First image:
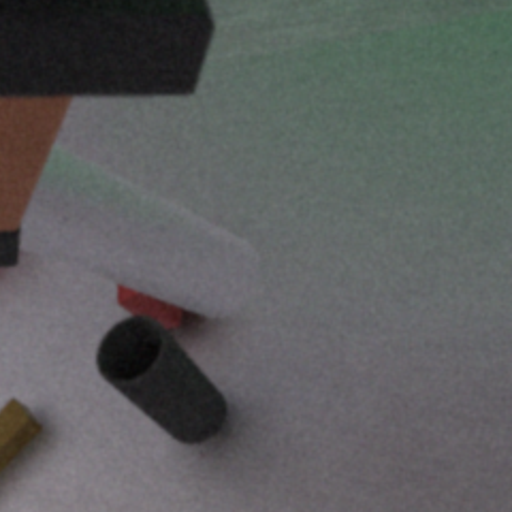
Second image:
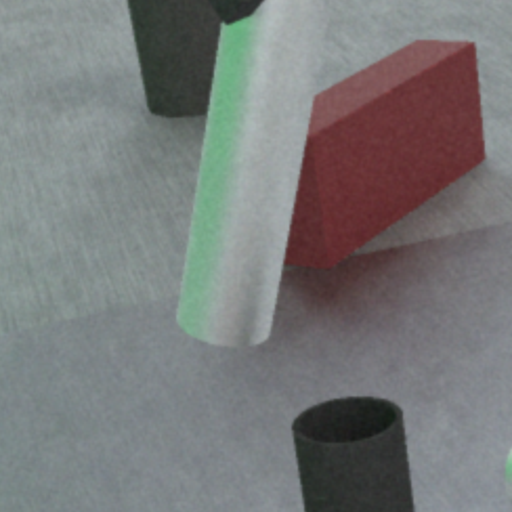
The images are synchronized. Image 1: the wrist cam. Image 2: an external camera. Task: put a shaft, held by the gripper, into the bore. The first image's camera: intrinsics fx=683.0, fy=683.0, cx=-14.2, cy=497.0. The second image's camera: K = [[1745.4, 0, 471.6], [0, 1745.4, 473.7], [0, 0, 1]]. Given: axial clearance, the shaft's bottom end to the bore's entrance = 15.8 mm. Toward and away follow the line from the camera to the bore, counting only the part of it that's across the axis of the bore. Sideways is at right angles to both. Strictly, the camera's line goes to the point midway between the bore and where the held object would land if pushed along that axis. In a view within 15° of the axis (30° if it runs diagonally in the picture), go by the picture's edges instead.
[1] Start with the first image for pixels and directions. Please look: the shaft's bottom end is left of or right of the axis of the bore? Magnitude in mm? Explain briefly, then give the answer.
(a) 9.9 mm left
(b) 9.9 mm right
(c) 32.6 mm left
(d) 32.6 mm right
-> Tip at (224, 279), bore at (130, 349)
Gap along the axis ≈ 15.8 mm
Pushed straight in, it lands at (242, 306)
Its miss has a component of 113.7 px right
Scale that way ≈ 3.49 px/mm
Offset = 113.7 / 3.49 = 32.6 mm
=> d
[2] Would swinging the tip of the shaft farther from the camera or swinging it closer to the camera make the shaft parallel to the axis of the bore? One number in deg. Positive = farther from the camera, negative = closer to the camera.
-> -1
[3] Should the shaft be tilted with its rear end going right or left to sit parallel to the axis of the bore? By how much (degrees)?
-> right, 18 degrees
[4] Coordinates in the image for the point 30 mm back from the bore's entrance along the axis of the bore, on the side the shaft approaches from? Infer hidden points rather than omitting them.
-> (84, 304)
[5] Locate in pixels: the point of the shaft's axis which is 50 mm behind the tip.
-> (100, 224)
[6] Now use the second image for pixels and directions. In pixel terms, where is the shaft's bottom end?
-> (223, 323)
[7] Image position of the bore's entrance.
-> (347, 420)
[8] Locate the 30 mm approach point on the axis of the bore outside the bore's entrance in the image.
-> (329, 292)
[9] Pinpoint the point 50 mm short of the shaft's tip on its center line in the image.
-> (258, 116)
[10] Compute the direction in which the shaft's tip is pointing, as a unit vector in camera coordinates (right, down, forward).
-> [-0.22, 0.84, 0.50]
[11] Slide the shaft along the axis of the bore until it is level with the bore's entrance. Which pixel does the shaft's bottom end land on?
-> (234, 387)
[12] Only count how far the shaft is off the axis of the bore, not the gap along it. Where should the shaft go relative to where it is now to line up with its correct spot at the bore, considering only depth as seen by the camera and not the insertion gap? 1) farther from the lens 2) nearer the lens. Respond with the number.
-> 2
